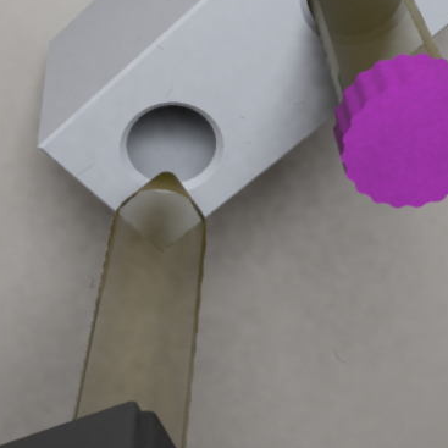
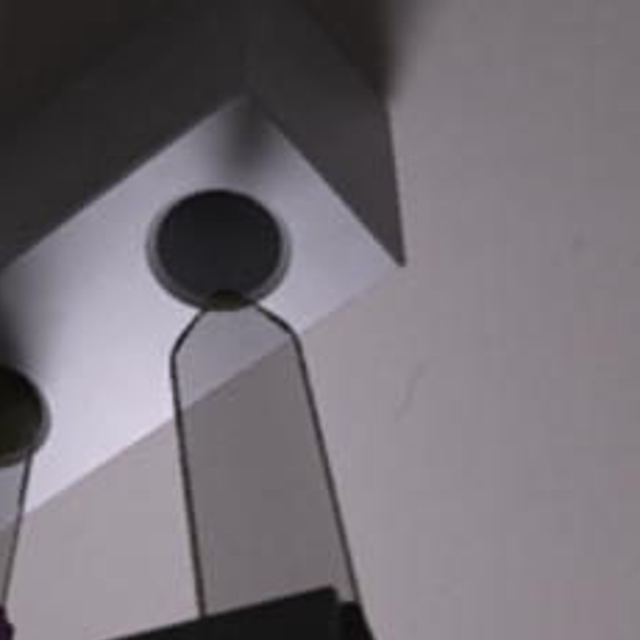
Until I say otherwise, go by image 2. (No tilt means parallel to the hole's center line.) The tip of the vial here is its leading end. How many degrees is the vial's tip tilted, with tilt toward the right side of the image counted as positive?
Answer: -6.5°
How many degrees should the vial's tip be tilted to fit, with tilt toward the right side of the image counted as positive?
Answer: 6.5°
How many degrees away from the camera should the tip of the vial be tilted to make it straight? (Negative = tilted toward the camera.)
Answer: -2.2°
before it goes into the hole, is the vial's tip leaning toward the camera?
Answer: no
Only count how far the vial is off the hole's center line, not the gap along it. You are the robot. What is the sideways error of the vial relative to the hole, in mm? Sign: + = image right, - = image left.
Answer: +1.2 mm
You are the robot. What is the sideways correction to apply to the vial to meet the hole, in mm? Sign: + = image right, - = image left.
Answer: -1.2 mm
